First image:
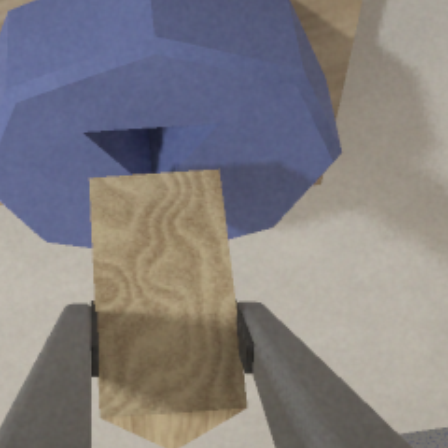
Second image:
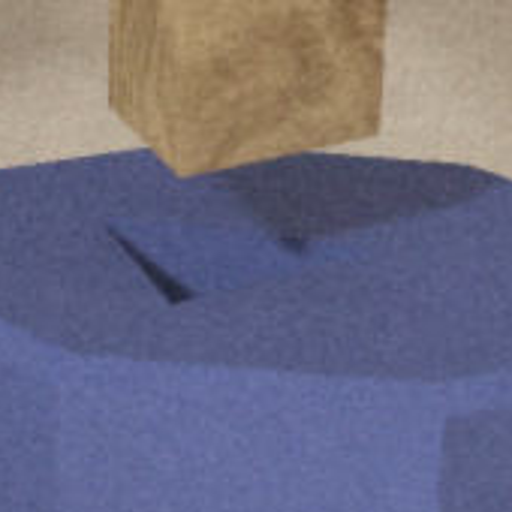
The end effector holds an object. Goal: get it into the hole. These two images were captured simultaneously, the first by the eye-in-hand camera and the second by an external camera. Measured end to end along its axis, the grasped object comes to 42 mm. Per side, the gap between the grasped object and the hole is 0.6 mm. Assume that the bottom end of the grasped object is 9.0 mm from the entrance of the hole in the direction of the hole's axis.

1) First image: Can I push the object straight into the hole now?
Yes. It's lined up and straight, so guide it straight in.
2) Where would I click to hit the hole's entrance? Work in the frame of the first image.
(152, 150)
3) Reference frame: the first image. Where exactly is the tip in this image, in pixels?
(154, 193)
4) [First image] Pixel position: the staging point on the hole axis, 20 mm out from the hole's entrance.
(160, 249)
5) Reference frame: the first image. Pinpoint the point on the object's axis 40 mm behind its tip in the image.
(172, 416)
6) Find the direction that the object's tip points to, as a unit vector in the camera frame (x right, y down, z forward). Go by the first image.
[-0.04, -0.89, 0.45]
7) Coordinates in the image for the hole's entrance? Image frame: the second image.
(217, 254)
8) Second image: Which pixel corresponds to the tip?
(223, 138)
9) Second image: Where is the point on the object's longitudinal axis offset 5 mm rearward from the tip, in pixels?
(225, 71)
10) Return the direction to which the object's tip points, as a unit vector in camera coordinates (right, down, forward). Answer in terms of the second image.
[-0.07, 0.90, 0.43]
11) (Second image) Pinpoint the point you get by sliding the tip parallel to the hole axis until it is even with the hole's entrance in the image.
(218, 255)
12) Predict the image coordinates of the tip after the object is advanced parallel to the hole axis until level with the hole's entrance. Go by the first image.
(151, 151)
